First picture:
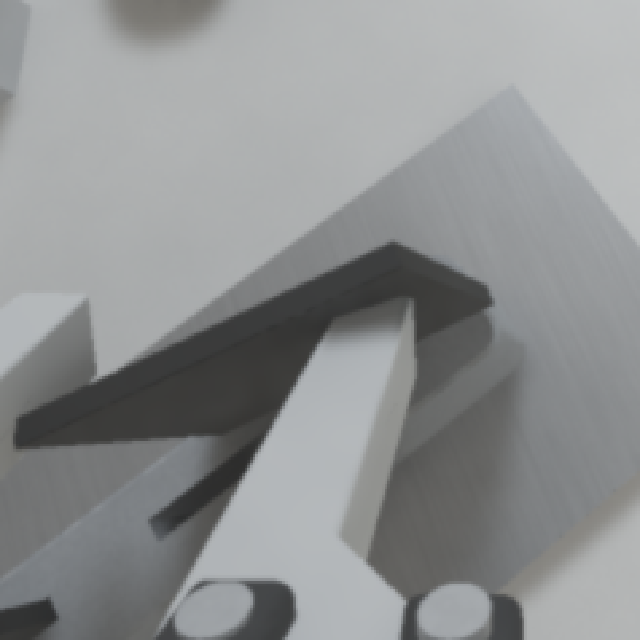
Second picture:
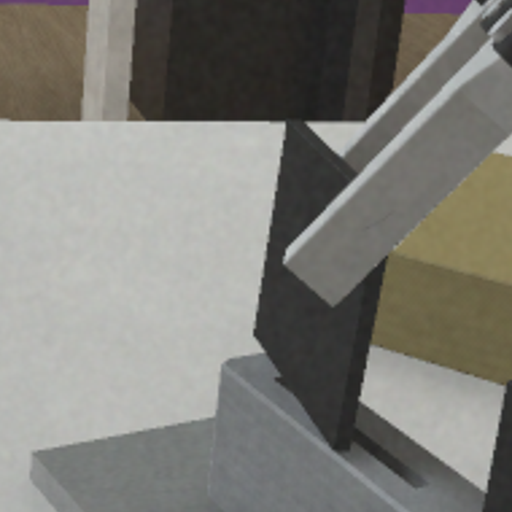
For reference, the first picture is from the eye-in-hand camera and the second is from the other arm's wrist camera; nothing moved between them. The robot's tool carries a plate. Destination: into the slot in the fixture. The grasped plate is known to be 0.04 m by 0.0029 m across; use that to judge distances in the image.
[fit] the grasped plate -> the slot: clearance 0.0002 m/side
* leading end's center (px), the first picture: (357, 359)
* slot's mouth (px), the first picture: (285, 429)
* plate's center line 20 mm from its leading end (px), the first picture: (299, 352)
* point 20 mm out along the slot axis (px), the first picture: (223, 426)
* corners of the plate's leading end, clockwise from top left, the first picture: (217, 414), (487, 285), (495, 304), (223, 434)
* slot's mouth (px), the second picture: (346, 428)
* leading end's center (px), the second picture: (297, 389)
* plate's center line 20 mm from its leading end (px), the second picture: (315, 286)
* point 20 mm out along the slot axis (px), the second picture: (362, 319)
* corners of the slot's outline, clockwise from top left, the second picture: (272, 378), (287, 375), (431, 484), (415, 488)
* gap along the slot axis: 1 mm
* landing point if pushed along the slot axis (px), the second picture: (296, 396)
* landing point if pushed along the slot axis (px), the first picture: (360, 359)

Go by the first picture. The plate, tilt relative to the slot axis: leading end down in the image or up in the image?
up

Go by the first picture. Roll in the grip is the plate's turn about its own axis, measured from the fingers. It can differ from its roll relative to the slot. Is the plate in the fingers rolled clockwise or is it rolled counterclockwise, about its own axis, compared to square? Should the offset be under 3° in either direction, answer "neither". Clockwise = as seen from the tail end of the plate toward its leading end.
counterclockwise

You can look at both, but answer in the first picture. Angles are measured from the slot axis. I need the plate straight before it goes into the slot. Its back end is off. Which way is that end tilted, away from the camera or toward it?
Away from the camera.

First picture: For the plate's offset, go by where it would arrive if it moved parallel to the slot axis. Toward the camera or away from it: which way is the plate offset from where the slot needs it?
Toward

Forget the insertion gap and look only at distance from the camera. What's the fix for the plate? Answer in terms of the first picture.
Move it away from the camera.

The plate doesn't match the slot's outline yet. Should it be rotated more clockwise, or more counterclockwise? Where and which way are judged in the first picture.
It should be rotated more counterclockwise.

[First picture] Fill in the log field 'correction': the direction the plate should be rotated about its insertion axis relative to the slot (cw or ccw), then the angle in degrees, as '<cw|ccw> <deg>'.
ccw 13

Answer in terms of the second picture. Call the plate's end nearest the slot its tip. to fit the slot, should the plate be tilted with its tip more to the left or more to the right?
right
